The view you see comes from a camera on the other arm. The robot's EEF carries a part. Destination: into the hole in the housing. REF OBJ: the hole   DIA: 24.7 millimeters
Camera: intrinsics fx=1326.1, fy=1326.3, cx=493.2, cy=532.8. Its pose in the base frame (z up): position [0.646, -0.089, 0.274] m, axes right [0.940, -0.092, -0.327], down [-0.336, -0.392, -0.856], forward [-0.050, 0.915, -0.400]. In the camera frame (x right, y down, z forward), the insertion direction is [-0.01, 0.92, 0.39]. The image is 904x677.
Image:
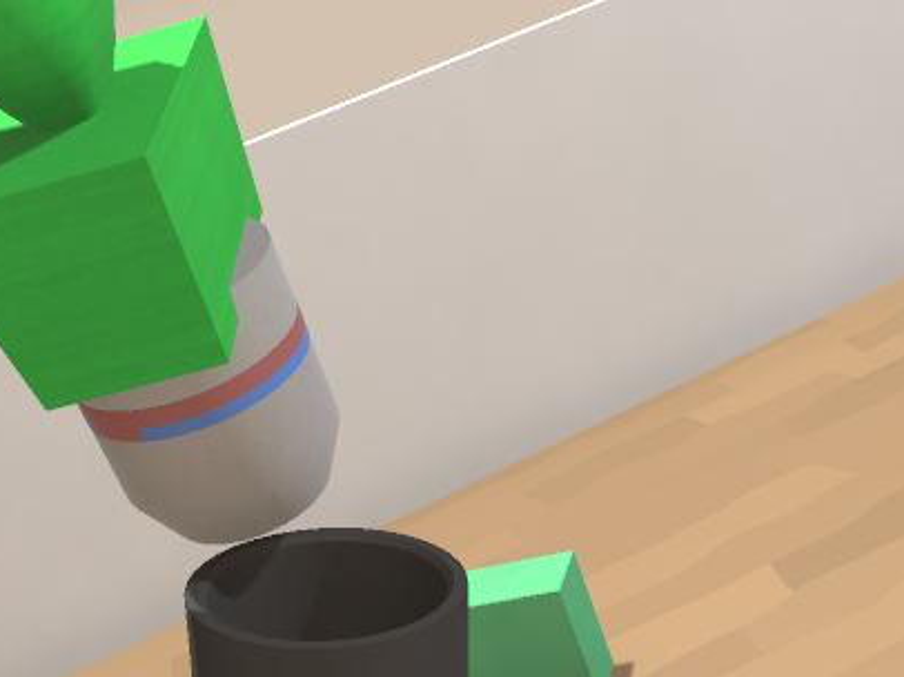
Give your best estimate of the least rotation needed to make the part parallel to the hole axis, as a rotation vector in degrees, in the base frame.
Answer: [-12, 16, 4]
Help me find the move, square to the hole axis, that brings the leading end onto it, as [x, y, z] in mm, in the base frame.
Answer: [7.9, -13.7, -2.8]
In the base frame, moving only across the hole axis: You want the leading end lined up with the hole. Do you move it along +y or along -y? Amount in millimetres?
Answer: -y, 13.7 mm
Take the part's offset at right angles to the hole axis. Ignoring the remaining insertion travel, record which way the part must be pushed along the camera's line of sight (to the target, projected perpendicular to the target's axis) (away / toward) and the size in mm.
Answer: Toward, 14.3 mm
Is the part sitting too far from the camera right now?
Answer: Yes
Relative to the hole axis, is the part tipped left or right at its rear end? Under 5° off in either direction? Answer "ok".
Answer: Left
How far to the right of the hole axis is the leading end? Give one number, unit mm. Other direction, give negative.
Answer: -7.4
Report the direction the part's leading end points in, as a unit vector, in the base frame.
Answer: [-0.05, 0.21, -0.98]
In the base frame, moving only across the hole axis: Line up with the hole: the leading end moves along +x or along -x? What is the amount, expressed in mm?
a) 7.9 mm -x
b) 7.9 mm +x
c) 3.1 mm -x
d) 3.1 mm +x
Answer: b
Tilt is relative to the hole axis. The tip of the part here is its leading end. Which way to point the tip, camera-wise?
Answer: Toward the camera.
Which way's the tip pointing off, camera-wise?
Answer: Away from the camera.
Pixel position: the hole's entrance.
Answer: (327, 582)
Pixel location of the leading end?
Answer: (251, 490)
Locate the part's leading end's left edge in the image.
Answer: (173, 515)
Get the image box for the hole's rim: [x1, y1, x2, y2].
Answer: [206, 535, 446, 637]
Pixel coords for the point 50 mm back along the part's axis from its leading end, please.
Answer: (47, 45)
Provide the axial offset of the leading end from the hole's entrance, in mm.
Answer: 5.0 mm
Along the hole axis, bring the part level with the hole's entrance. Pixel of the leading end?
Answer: (254, 532)
